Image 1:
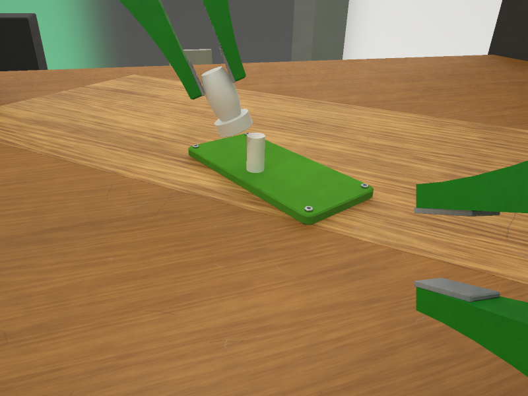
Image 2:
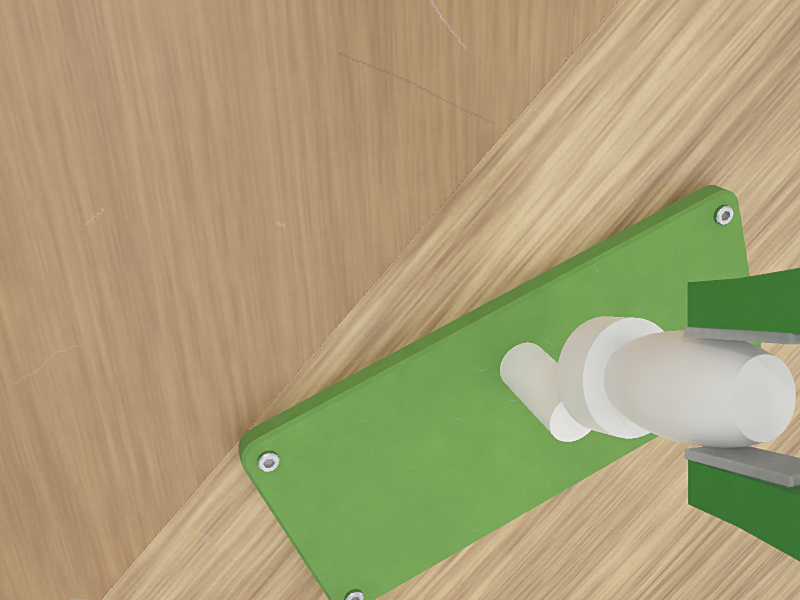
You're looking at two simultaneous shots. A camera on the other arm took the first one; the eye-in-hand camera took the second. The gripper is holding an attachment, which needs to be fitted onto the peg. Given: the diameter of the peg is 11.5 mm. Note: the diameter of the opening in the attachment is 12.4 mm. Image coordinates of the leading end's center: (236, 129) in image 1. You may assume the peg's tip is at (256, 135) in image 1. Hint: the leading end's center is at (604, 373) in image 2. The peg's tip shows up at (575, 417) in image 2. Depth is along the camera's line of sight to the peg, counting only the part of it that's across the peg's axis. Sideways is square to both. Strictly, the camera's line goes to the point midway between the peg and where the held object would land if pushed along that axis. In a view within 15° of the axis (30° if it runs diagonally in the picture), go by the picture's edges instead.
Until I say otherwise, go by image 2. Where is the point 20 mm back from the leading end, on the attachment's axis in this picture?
(679, 385)

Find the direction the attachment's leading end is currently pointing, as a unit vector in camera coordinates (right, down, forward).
[-0.39, -0.01, 0.92]

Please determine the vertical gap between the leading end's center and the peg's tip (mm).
4

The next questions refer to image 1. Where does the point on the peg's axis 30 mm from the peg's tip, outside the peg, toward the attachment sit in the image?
(256, 86)

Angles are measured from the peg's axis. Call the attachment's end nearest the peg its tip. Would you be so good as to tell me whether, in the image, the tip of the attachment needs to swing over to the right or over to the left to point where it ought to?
It needs to swing 22° over to the left.

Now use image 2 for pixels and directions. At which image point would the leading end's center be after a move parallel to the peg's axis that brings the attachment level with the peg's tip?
(592, 363)

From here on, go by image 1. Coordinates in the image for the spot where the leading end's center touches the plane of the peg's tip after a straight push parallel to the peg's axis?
(236, 135)

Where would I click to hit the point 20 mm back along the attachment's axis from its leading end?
(223, 98)

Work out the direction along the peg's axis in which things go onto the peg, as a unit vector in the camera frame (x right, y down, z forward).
[-0.03, 0.88, 0.47]

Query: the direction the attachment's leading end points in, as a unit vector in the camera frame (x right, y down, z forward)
[0.35, 0.82, 0.45]

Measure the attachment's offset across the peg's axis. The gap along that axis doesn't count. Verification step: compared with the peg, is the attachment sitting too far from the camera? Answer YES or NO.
NO
